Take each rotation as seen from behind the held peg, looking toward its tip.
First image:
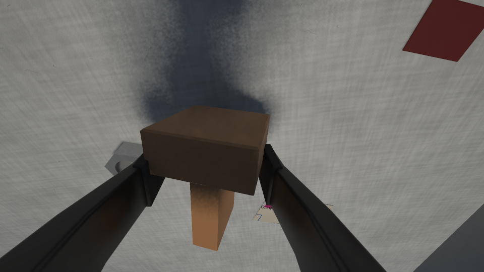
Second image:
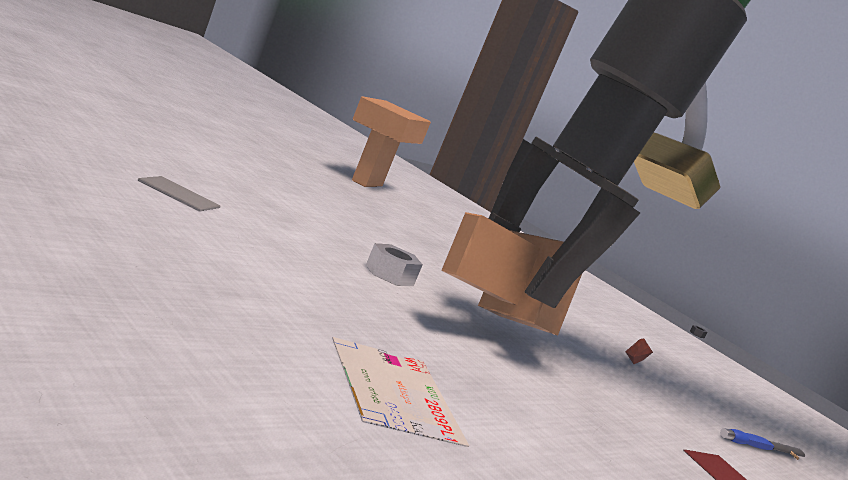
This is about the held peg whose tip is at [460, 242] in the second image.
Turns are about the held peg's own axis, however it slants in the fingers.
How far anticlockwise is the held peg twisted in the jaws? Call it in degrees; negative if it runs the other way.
-18
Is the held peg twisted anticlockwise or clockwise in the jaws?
clockwise
